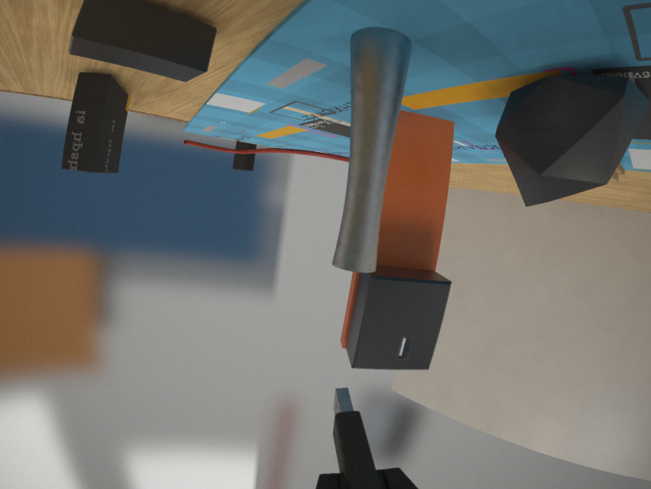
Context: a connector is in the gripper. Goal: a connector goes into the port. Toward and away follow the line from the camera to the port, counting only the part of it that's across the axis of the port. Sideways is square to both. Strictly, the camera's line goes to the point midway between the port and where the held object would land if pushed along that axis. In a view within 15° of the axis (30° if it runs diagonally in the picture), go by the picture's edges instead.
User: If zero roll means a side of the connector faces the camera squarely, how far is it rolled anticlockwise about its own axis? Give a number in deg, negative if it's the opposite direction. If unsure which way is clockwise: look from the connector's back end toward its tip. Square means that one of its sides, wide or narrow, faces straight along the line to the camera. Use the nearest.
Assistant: -11.8

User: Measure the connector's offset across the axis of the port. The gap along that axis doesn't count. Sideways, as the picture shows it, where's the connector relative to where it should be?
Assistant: Too far left

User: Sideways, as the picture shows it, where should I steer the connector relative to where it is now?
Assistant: Further right

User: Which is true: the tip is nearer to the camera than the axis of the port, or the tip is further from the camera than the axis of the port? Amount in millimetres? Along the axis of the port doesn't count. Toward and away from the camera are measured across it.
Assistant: nearer, 14.9 mm

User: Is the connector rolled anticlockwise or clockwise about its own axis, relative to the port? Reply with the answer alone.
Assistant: anticlockwise

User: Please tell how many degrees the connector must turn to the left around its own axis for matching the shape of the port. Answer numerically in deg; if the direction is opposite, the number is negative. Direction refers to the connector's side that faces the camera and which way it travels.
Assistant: -7.7

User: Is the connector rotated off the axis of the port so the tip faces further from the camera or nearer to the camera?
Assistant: nearer

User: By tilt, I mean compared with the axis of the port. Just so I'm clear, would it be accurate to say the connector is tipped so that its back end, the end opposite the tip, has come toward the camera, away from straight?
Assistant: No
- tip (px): (340, 398)
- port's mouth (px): (404, 347)
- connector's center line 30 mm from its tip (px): (355, 466)
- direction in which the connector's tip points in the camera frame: [-0.07, -0.23, 0.97]
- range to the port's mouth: 16.1 cm
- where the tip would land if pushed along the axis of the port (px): (331, 350)
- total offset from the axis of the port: 35.8 mm
